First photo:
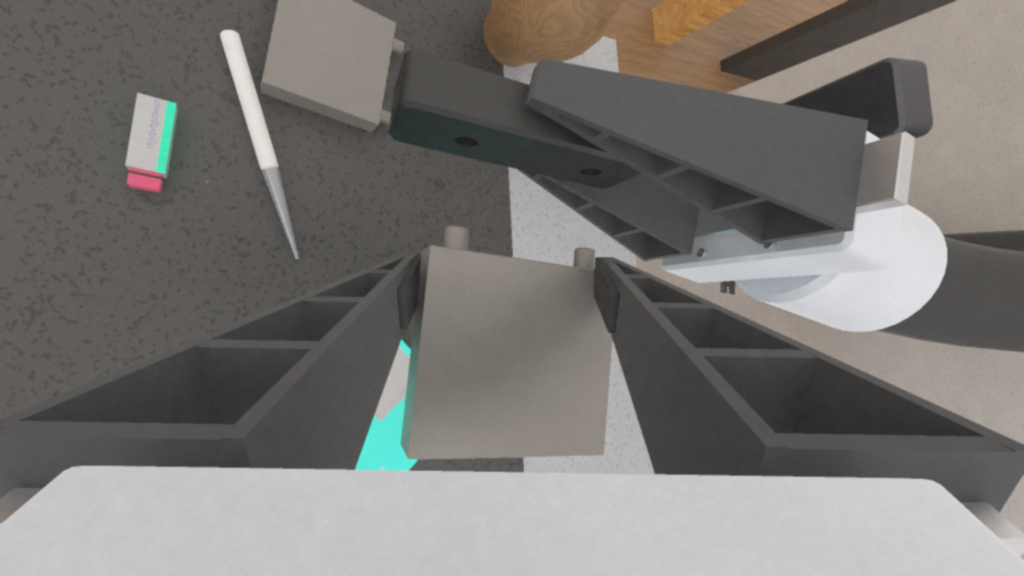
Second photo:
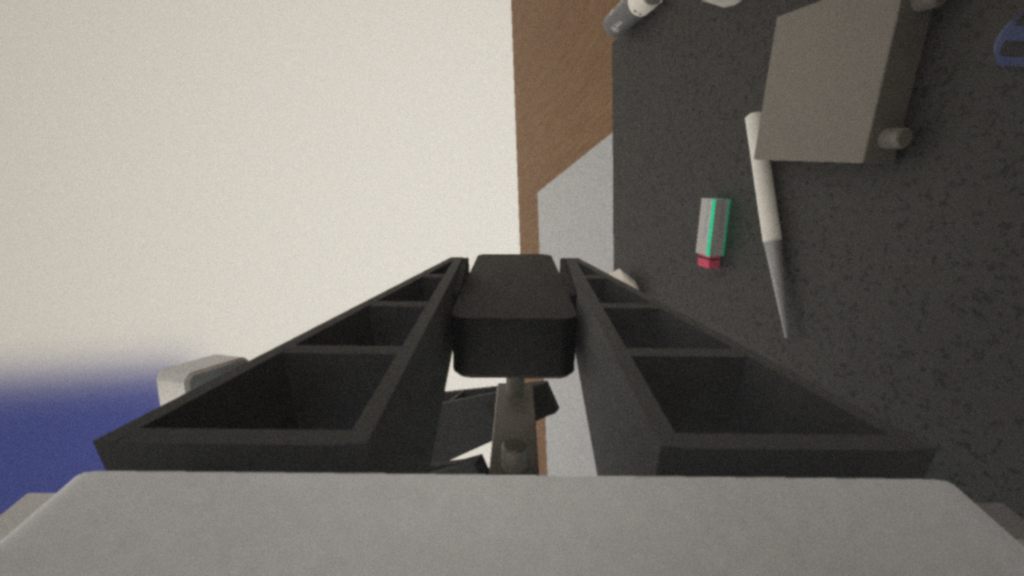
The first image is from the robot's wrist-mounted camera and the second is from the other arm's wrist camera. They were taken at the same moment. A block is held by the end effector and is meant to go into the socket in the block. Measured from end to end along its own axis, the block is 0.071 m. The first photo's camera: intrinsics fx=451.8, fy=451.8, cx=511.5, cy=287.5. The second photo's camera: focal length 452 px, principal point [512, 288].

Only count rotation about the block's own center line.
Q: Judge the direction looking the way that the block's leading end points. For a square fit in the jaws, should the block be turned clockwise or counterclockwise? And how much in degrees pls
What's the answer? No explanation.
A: 21.1° counterclockwise
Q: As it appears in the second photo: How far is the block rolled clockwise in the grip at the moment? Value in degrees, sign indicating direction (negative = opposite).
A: -21.1
